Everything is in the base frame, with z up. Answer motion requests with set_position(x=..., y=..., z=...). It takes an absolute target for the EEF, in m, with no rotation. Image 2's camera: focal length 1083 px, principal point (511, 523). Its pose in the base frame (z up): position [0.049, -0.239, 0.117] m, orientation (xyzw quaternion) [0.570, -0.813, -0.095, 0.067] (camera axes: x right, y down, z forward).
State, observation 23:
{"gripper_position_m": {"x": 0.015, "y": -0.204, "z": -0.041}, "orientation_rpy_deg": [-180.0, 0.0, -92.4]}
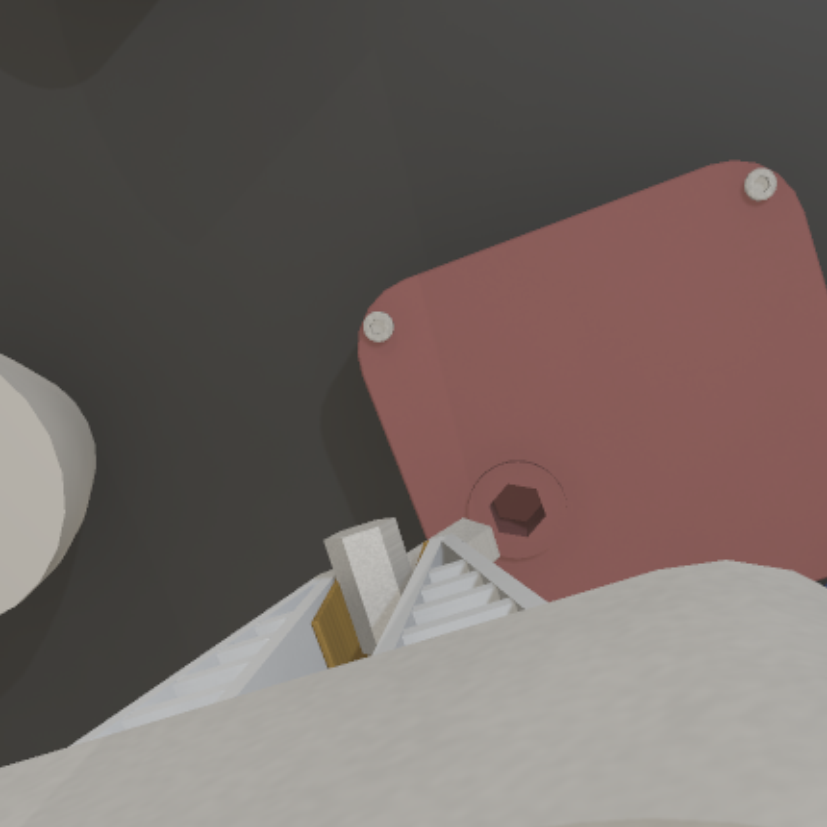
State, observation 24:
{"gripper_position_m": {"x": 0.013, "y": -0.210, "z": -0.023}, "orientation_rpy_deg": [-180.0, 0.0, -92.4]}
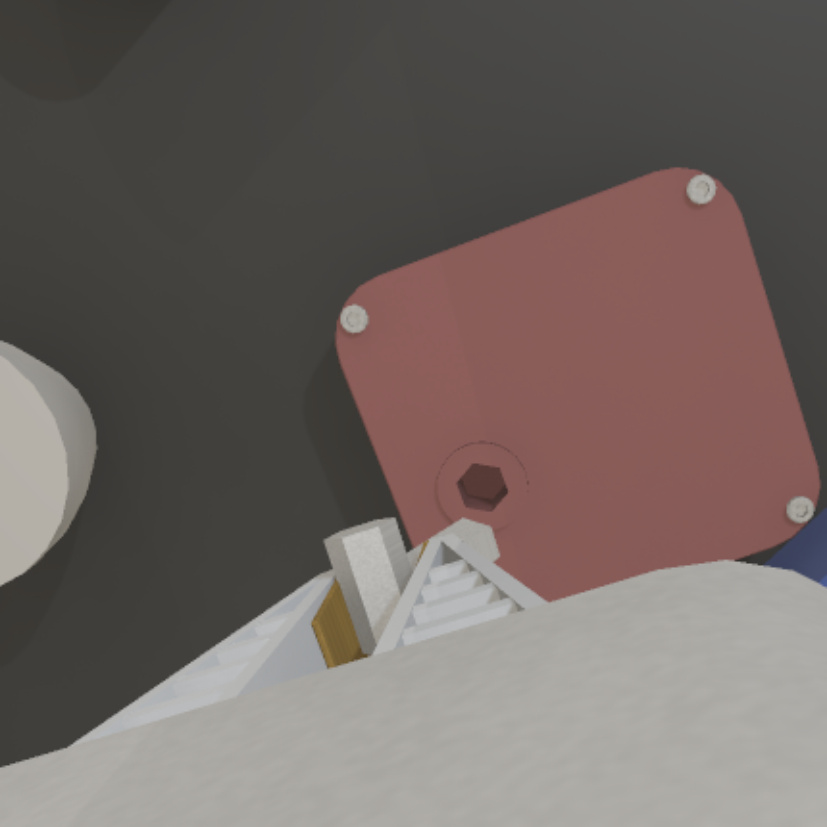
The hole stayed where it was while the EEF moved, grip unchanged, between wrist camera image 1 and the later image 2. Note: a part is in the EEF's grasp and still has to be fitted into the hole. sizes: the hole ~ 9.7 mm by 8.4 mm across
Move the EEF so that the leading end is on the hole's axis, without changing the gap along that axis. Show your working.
Now at {"x": 0.013, "y": -0.210, "z": -0.023}
Move by {"x": 0.002, "y": -0.002, "z": 0.000}
x: 0.013 + 0.002 = 0.015
y: -0.210 - 0.002 = -0.212
z: -0.023 + 0.000 = -0.023
Answer: set_position(x=0.015, y=-0.212, z=-0.023)
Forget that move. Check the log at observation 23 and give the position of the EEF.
{"x": 0.015, "y": -0.204, "z": -0.041}
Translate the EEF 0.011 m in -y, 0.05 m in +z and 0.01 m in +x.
set_position(x=0.023, y=-0.221, z=0.027)
